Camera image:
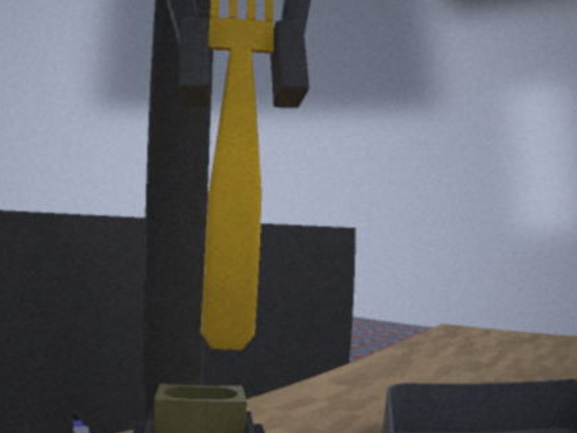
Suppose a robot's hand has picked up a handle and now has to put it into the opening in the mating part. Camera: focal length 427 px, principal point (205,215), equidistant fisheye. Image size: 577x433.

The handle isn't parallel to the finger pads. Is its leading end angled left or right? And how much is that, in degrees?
3 degrees left
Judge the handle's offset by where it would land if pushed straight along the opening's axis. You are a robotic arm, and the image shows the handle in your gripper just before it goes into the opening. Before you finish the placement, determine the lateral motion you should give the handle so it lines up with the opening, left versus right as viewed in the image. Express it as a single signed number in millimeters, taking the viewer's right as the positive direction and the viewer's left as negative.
-6 mm
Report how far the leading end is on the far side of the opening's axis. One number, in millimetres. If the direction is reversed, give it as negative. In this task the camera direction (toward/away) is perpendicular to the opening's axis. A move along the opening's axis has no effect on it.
-1
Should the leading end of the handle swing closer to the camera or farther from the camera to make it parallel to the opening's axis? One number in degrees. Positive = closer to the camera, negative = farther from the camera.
1
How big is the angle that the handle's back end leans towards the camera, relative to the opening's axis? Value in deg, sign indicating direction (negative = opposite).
1
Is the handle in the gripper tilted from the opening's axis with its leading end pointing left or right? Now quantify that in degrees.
2 degrees left
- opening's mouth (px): (200,392)
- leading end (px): (226,347)
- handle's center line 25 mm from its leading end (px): (232,252)
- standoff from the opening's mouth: 13 mm
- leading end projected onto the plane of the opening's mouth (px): (225,395)
